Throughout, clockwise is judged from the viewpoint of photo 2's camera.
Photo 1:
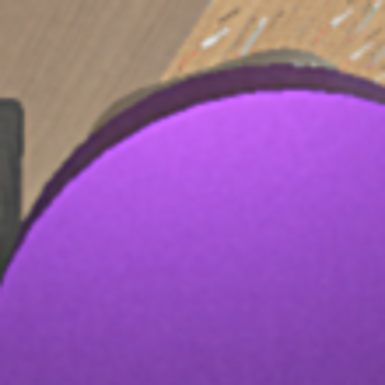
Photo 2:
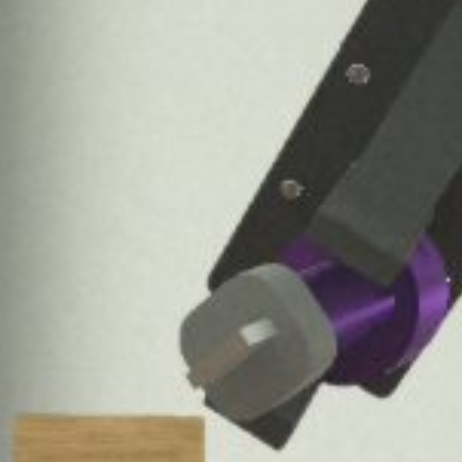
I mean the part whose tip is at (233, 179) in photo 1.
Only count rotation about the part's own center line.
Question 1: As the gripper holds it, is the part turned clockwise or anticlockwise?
clockwise
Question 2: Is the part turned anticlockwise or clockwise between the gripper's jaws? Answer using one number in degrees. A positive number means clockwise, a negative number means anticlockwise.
18
